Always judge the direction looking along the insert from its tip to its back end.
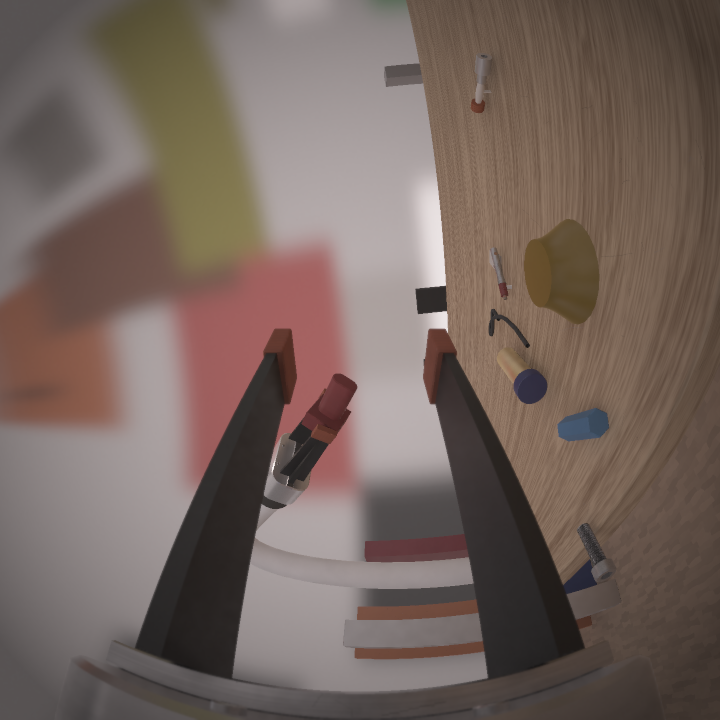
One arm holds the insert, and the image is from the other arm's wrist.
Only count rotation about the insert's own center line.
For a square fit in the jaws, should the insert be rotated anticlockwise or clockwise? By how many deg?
21° anticlockwise

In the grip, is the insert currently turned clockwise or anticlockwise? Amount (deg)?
21° clockwise
